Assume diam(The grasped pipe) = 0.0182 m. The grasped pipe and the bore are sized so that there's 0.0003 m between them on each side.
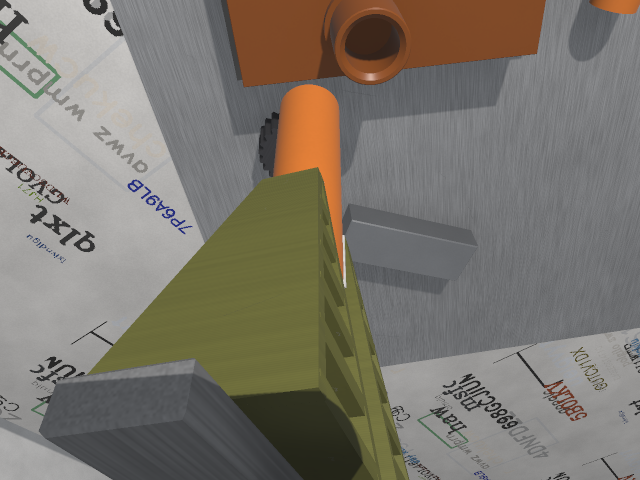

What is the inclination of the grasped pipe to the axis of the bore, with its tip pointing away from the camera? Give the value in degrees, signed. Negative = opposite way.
-6.0
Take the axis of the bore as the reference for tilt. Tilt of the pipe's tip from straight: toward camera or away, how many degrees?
Toward, 6.0°
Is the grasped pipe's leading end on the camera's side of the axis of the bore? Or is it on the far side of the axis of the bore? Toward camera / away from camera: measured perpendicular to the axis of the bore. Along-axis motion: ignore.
far side
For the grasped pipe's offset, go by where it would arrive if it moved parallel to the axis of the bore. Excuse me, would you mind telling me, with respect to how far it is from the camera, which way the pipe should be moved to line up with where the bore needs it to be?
Nearer the camera
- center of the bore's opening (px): (373, 48)
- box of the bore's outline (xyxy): [345, 19, 400, 75]
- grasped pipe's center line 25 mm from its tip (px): (307, 162)
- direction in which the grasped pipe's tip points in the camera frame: [0.00, -0.74, 0.67]
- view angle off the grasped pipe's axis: 33.8 deg
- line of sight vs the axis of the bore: 22.4 deg
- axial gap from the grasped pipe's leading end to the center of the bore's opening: 26.7 mm
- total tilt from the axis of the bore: 8.3 deg
